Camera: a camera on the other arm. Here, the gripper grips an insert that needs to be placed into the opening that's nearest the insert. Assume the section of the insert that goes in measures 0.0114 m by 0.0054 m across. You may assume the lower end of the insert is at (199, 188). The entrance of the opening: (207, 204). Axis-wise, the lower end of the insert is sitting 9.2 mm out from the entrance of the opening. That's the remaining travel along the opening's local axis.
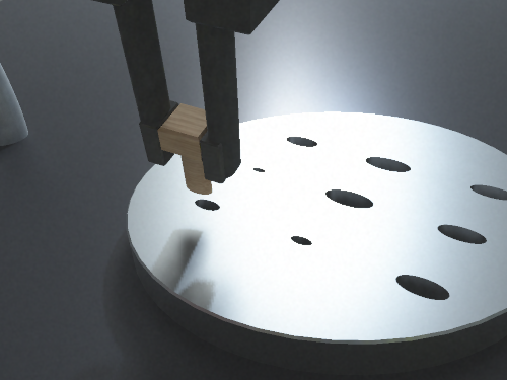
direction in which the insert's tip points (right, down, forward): [0.02, 0.59, 0.81]

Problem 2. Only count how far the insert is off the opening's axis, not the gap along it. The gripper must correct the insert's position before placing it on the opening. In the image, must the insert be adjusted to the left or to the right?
To the right

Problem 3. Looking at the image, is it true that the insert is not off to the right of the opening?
Yes

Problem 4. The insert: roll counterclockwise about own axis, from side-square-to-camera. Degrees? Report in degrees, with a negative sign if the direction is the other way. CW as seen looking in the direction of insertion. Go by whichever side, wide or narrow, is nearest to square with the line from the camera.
-34

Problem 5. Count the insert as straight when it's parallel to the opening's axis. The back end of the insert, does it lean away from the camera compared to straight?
No
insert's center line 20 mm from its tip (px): (193, 148)

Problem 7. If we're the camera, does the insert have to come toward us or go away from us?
away from us

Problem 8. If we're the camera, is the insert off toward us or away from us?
toward us

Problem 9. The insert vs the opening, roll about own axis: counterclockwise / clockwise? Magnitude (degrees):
12° counterclockwise

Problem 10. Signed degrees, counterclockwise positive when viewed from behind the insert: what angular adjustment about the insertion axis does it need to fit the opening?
-12
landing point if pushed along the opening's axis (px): (201, 208)
